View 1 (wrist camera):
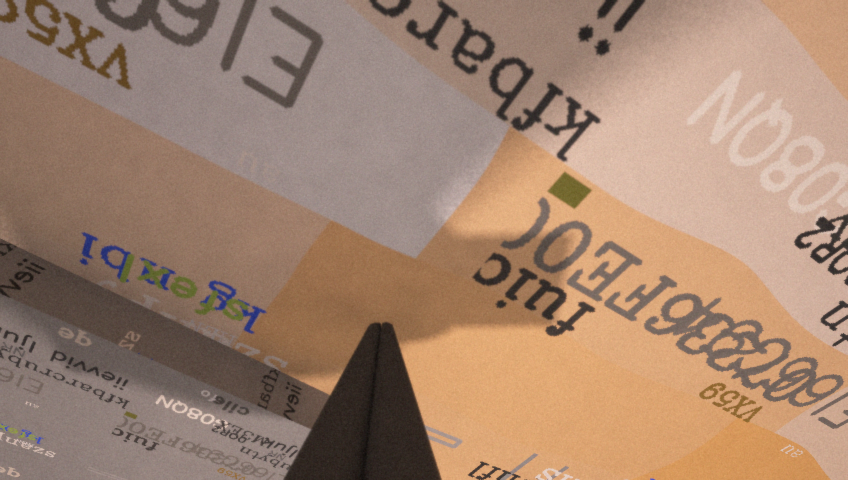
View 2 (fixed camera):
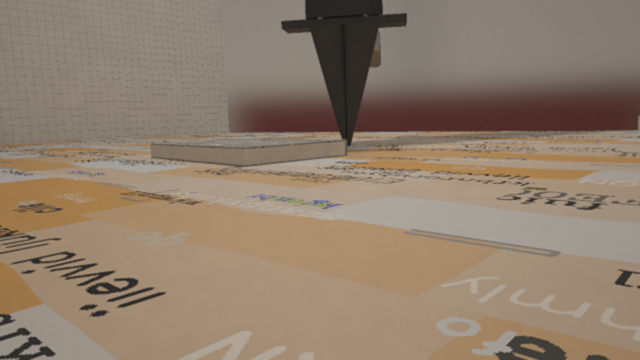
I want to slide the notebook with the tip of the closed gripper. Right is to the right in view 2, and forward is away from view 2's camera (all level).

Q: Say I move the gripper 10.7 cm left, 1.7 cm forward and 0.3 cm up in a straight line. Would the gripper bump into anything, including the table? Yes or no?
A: Yes
